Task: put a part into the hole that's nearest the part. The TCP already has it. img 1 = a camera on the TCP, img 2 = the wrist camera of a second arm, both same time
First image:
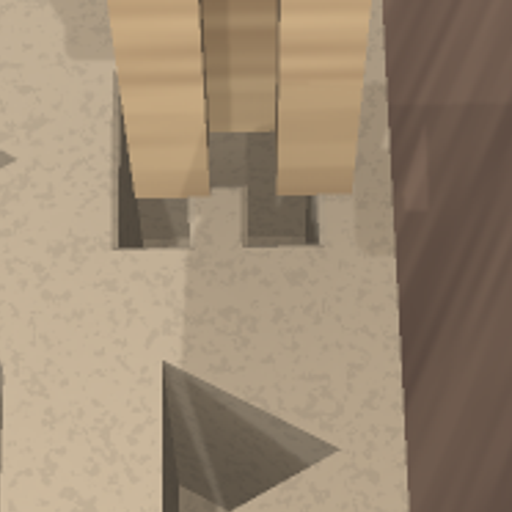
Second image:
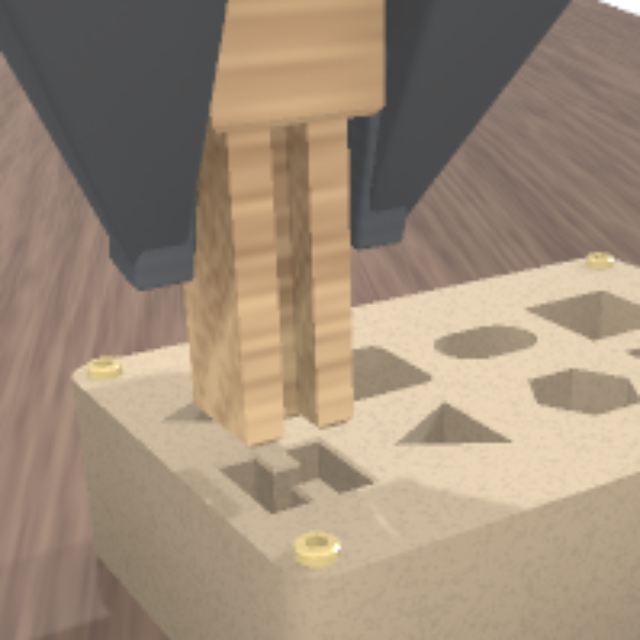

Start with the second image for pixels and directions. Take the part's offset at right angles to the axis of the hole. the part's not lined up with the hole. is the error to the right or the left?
to the left
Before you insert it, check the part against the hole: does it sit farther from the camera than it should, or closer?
Farther
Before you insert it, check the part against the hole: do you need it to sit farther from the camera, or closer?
Closer
